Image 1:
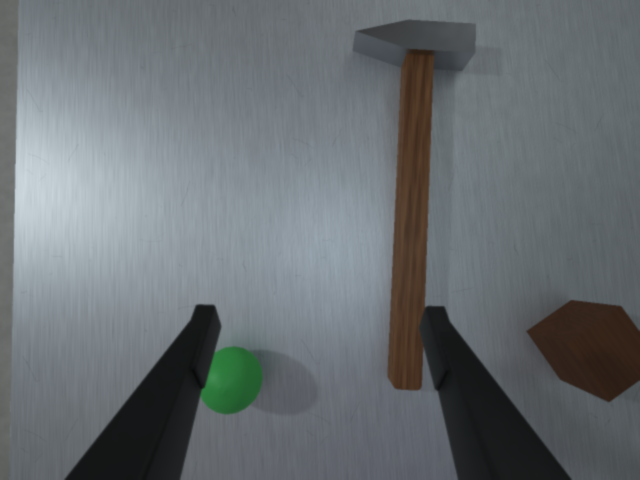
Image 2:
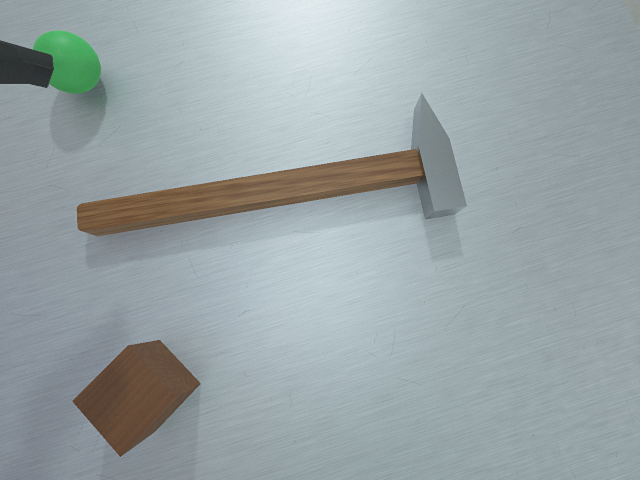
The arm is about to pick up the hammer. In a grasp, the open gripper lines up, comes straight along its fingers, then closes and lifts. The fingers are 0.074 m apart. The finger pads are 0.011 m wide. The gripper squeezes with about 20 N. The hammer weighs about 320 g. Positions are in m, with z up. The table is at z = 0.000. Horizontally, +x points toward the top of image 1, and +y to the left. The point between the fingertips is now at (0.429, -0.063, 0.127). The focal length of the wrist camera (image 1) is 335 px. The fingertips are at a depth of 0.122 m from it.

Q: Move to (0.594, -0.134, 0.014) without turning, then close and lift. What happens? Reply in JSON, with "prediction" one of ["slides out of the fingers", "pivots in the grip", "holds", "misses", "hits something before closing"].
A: {"prediction": "holds"}

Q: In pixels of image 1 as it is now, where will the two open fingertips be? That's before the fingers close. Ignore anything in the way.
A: (365, 70) and (464, 70)

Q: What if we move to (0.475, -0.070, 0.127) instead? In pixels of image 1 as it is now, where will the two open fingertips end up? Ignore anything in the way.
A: (240, 191) and (436, 192)

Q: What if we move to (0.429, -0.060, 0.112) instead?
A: (221, 309) and (402, 311)

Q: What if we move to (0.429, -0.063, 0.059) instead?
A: (254, 299) and (385, 300)

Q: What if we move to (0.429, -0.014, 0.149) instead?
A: (33, 325) and (279, 327)
